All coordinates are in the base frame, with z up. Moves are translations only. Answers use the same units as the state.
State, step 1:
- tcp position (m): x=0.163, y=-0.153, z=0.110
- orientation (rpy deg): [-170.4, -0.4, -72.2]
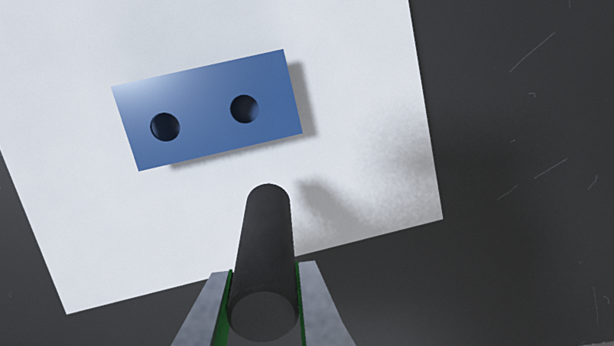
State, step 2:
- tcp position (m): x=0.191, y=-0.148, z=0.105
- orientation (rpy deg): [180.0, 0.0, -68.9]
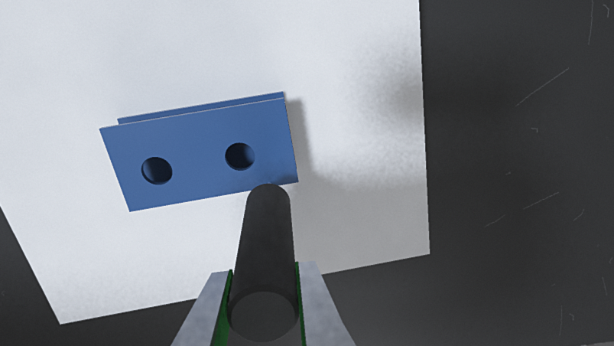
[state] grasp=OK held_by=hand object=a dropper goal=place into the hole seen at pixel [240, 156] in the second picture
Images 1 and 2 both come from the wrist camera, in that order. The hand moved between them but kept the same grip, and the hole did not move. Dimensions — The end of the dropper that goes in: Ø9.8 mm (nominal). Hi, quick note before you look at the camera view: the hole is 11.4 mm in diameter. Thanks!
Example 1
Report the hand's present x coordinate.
0.191 m
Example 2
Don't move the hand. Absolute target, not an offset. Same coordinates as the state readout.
x=0.191, y=-0.148, z=0.105
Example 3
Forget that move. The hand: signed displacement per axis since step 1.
x=0.028, y=0.005, z=-0.005
